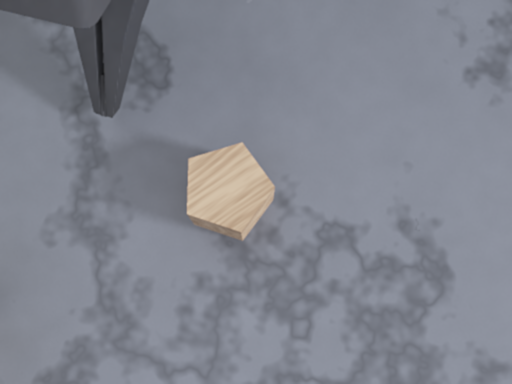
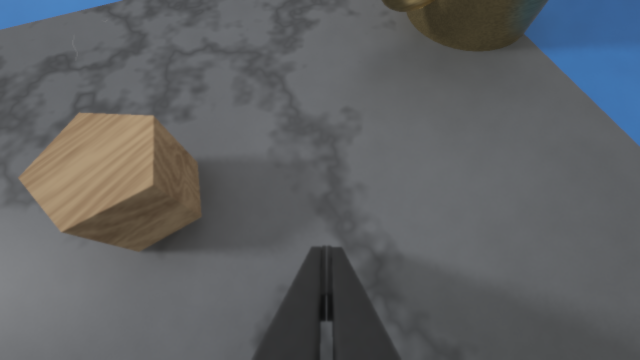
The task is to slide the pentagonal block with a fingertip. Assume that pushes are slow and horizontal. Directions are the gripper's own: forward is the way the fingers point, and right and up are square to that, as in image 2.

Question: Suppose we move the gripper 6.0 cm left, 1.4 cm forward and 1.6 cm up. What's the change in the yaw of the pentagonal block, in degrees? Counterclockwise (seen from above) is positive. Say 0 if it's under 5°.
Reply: 0

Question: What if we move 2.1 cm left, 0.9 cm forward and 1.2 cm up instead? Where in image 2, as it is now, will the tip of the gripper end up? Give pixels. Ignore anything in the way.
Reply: (267, 213)

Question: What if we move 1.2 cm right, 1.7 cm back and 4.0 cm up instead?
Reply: (377, 148)

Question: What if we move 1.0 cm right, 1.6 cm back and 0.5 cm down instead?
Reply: (361, 305)
